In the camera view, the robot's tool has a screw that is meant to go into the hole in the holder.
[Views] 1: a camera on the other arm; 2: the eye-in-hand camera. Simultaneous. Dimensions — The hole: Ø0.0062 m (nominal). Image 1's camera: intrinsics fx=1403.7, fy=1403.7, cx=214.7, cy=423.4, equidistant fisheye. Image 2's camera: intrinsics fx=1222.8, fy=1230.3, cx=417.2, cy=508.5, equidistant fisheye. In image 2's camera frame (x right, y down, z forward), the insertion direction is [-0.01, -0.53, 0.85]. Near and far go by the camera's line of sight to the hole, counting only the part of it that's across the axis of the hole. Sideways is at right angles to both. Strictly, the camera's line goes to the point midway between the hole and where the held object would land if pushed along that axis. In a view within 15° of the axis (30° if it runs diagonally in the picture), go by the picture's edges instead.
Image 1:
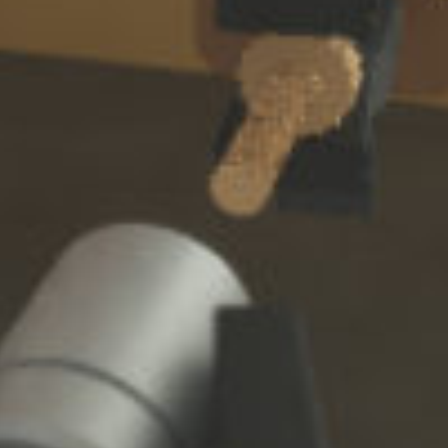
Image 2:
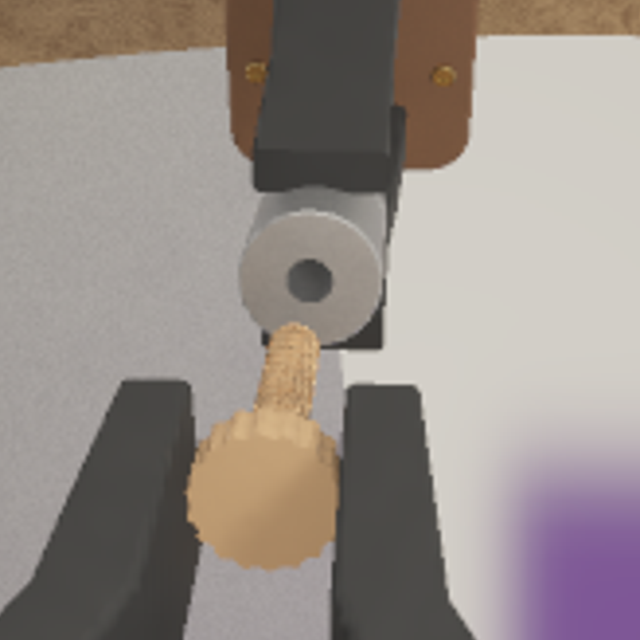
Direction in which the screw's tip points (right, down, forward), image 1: [-0.26, 0.59, -0.76]
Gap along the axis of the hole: 25 mm
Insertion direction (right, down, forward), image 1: [-0.26, 0.59, -0.76]
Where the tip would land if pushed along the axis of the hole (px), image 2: (309, 268)
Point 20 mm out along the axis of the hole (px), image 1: (209, 210)
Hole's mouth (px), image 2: (309, 281)
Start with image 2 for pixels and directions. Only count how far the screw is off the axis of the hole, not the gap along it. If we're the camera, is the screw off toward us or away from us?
toward us
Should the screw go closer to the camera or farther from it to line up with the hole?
Farther
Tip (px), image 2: (294, 346)
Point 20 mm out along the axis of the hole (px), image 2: (297, 344)
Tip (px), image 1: (237, 191)
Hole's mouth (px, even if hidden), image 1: (151, 316)
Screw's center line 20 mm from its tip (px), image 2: (278, 431)
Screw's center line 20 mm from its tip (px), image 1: (280, 111)
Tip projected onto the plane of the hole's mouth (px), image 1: (169, 319)
